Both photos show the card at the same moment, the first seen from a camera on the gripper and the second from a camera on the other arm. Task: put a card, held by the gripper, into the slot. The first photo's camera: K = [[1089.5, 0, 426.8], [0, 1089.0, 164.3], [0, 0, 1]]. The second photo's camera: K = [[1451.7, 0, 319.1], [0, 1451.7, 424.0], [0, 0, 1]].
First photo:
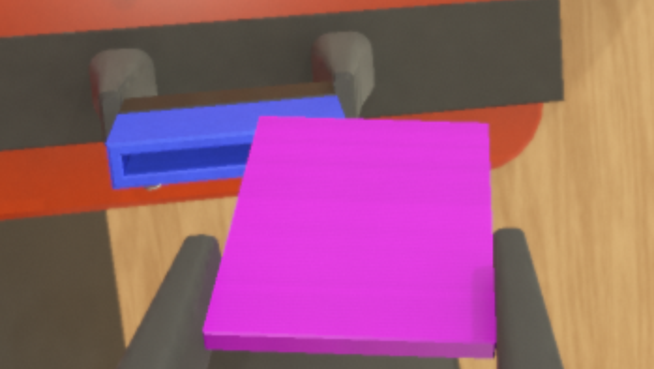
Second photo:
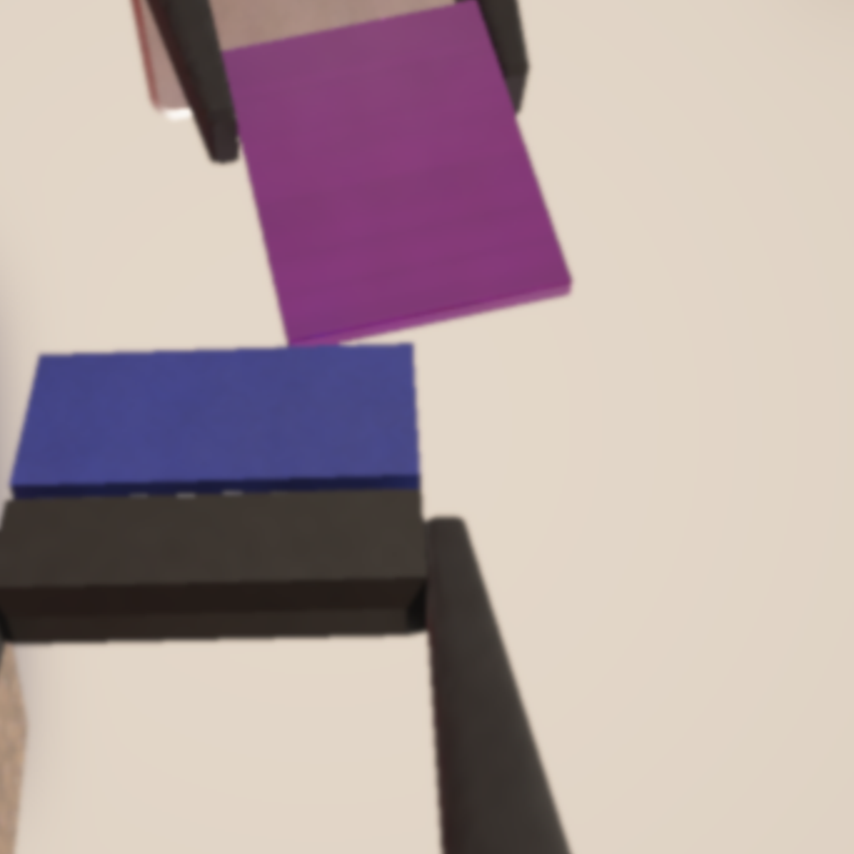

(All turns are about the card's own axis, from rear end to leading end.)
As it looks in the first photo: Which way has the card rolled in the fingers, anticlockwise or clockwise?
clockwise

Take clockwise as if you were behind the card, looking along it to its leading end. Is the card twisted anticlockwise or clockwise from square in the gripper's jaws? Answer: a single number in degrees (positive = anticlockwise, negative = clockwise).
-4

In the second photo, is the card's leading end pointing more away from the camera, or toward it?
toward

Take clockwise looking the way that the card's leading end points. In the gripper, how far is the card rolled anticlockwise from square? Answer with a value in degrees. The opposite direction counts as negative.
-4
